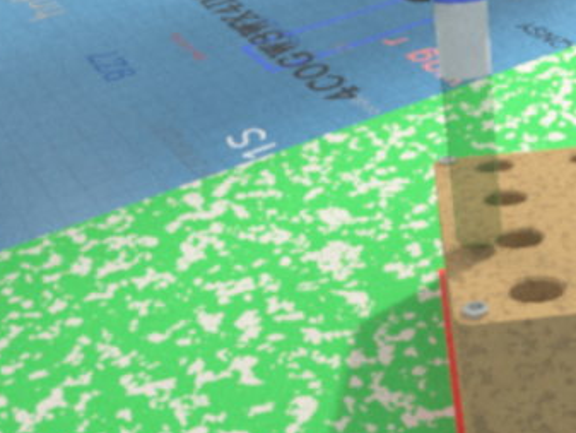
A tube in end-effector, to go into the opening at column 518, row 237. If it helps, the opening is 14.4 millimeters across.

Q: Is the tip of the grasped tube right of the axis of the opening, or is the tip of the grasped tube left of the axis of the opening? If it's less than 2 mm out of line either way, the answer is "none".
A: left
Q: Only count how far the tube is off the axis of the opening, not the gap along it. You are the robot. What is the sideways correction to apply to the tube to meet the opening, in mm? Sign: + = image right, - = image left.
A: +11.2 mm
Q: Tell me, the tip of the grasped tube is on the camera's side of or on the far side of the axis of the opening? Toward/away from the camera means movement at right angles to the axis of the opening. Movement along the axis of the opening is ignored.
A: camera's side
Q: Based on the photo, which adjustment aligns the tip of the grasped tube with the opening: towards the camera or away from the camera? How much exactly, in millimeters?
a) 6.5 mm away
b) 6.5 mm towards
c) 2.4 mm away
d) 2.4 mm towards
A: a
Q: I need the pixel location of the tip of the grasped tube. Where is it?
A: (479,241)
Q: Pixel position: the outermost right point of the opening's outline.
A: (542,236)
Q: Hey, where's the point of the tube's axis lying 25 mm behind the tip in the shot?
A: (472,154)
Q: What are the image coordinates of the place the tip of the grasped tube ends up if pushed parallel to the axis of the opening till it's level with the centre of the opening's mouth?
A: (480,248)
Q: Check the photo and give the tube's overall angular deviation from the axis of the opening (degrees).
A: 0
